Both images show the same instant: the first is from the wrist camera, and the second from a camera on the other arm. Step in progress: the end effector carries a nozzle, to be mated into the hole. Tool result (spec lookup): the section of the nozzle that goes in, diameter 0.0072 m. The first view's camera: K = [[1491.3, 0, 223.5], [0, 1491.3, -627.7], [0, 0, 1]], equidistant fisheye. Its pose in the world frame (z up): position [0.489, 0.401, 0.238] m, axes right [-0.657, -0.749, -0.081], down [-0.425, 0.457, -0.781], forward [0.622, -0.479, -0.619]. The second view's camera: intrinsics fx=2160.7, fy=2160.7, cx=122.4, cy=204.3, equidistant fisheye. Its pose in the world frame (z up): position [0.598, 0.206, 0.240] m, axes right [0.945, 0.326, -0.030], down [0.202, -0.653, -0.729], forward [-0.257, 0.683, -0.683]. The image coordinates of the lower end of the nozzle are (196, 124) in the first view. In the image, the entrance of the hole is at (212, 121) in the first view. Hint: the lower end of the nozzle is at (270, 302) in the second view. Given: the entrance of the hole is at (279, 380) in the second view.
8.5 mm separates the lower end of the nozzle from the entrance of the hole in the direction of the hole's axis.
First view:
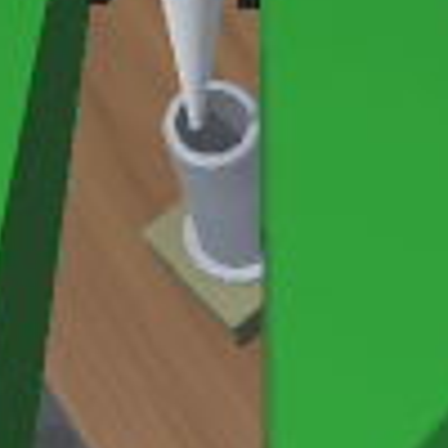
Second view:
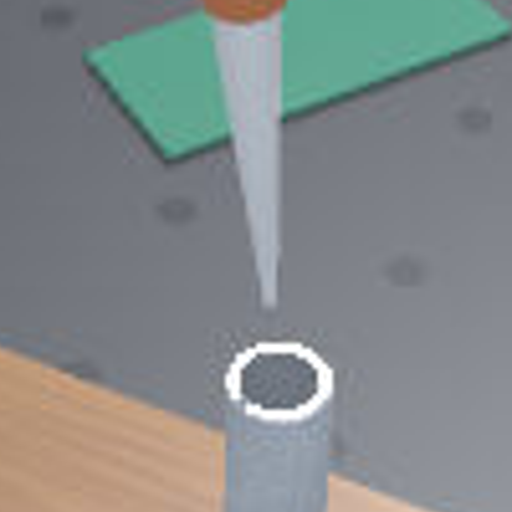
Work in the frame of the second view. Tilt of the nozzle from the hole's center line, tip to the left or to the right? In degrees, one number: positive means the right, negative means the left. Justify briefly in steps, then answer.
Tip at (270, 302)
30 mm back along its center line: (253, 102)
If it were straight, that would be at (275, 94)
The difference has a component of 21.4 px to the left
At about 9.92 px/mm, that's 21.4 / 9.92 = 2.2 mm
Its top leans asin(2.2 / 30) = 4° that way, so its tip points to the right
So: 4
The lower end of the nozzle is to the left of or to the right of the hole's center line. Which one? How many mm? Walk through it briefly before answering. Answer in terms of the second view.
Tip at (270, 302), hole at (279, 380)
Gap along the axis ≈ 8.5 mm
Pushed straight in, it lands at (269, 355)
Its miss has a component of 11.3 px to the left
Scale that way ≈ 8.87 px/mm
Offset = 11.3 / 8.87 = 1.3 mm
So: Left, 1.3 mm
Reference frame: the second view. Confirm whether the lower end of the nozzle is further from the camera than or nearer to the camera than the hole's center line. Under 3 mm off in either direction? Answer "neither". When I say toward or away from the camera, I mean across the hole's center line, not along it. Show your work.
The second view: tip at (270, 302), hole at (279, 380)
The first view: tip at (196, 124), hole at (212, 121)
Let g be the gap along the axis, d the offset away from the second view's camera, and s the offset to the right in the second view
s ≈ -1.3 mm
In the second view it looks 8.6 mm out along the axis: 0.67 g + 0.74 d = 8.6
In the first view it looks 0.1 mm out along the axis: 0.4 g - 0.64 d + 0.66 s = 0.1
Solving: g = 8.6 mm, d = 3.9 mm
So: Further
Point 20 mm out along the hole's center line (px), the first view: (196, 55)
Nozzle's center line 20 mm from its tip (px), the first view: (194, 55)
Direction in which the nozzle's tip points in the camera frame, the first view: [0.00, 0.78, 0.63]
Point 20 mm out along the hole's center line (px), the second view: (283, 252)
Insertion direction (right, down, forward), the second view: [0.03, 0.73, 0.68]
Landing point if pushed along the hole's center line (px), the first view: (203, 149)
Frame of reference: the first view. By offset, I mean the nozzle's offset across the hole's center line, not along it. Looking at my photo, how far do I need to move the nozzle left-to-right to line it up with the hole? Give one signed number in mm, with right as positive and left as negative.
+1.9 mm
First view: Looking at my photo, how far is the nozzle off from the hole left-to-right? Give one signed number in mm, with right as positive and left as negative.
-1.9 mm
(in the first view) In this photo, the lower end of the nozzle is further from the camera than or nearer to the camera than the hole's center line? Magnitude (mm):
Nearer, 3.6 mm
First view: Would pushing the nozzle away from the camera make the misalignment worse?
No
